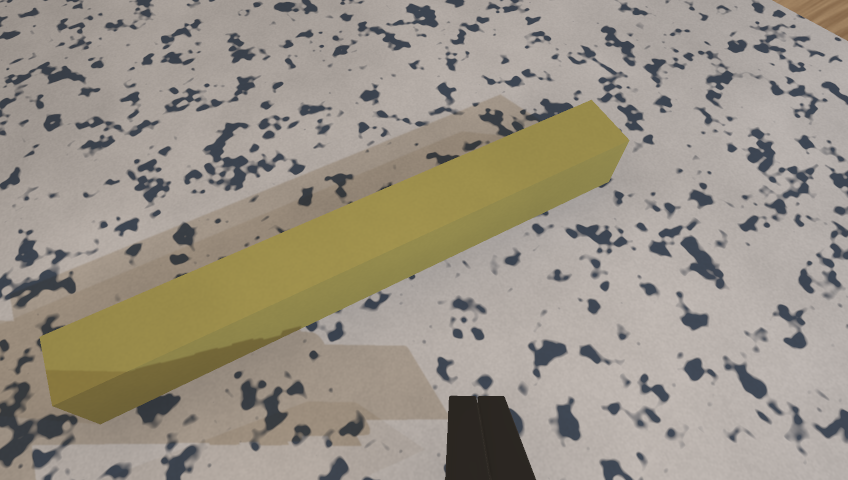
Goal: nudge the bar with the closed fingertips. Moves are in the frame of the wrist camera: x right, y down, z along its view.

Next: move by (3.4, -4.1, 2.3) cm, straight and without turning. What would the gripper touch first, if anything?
Nothing

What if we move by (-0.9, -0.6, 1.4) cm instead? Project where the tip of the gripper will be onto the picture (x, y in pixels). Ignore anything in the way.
(431, 374)

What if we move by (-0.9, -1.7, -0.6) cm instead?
(429, 345)

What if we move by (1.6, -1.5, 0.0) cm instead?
(553, 350)

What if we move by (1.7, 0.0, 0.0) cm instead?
(560, 420)
